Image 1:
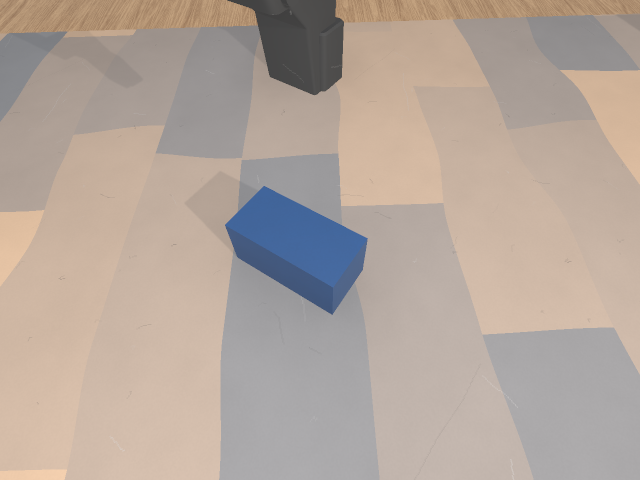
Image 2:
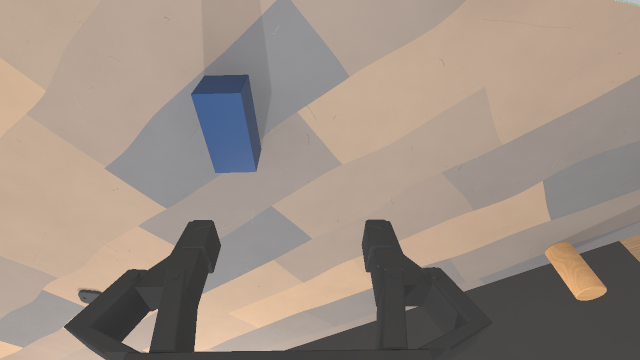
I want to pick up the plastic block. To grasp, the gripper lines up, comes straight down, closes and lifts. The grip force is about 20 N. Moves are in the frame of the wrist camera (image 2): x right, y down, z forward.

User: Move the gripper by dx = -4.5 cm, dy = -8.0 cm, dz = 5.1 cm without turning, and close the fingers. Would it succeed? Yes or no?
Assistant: Yes

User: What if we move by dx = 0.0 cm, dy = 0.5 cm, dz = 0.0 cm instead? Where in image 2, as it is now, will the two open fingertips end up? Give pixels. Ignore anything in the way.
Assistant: (217, 244) and (363, 243)

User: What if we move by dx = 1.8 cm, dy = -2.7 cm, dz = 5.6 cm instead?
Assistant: (275, 176) and (379, 176)

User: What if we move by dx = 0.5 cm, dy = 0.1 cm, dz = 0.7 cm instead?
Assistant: (232, 232) and (371, 231)

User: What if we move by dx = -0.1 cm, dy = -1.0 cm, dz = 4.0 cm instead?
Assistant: (238, 205) and (351, 205)

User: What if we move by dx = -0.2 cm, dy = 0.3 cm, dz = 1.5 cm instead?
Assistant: (223, 233) and (354, 233)

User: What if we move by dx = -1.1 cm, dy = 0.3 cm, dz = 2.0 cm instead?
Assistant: (209, 231) and (336, 231)

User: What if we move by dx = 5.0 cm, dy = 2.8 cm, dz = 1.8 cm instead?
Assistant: (326, 282) and (454, 281)

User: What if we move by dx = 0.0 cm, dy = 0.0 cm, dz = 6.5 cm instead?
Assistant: (250, 216) and (349, 216)
